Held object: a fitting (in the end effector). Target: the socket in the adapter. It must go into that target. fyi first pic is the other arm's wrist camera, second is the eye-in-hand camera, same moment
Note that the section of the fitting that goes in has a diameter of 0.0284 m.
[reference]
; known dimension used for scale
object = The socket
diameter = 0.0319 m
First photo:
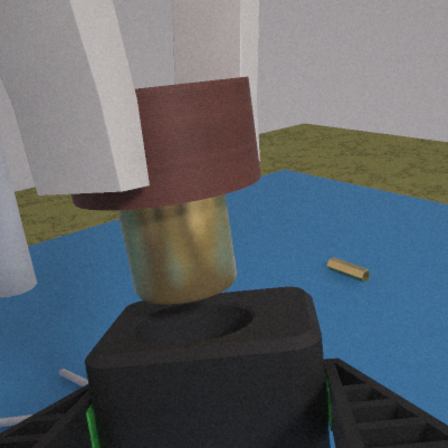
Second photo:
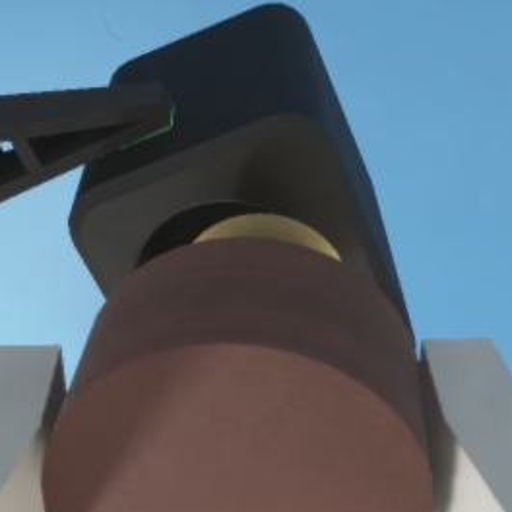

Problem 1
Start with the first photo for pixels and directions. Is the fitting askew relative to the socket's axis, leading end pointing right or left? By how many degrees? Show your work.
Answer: Leading end at [187, 284]
50 mm back along its center line: [154, 100]
If it were straight, that would be at [162, 99]
The difference has a component of 8.0 px left
At about 4.0 px/mm, that's 8.0 / 4.0 = 2.0 mm
Its rear end leans asin(2.0 / 50) = 2° that way, so its leading end points right
Answer: 2° right
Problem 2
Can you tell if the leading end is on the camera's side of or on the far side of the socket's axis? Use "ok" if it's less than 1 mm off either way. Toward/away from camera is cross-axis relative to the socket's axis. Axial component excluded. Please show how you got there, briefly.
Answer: The first photo: leading end at [187, 284], socket at [193, 320]
The second photo: leading end at [263, 285], socket at [225, 285]
Let g be the gap along the axis, d the offset away from the first photo's camera, and s the offset to the right in the first photo
s ≈ -0.4 mm
In the first photo it looks 10.1 mm out along the axis: 0.95 g + 0.32 d = 10.1
In the second photo it looks 6.3 mm across the axis (right is positive): 0.83 d + 0.56 s = 6.3
Solving: g = 8.0 mm, d = 7.9 mm
Answer: Far side
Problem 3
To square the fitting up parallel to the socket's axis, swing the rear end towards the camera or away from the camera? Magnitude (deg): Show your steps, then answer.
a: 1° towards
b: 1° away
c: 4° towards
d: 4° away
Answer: If it were straight, the fitting would be seen about 75° from end-on
It's seen about 71° from end-on
Its rear end leans 75 - 71 = 4° towards the camera, so its leading end points away from the camera
Answer: d
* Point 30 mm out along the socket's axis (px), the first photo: [178, 210]
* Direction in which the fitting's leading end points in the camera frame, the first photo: [0.10, 0.94, 0.32]
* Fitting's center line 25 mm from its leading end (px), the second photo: [252, 372]
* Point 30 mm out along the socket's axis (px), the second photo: [224, 385]
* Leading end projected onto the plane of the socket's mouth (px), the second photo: [262, 262]
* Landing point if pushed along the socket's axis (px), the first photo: [190, 312]
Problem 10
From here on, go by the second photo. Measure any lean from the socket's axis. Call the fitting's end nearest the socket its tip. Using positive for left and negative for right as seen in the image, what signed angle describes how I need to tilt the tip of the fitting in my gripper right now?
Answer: 5°
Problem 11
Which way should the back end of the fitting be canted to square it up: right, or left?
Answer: It should be canted right.
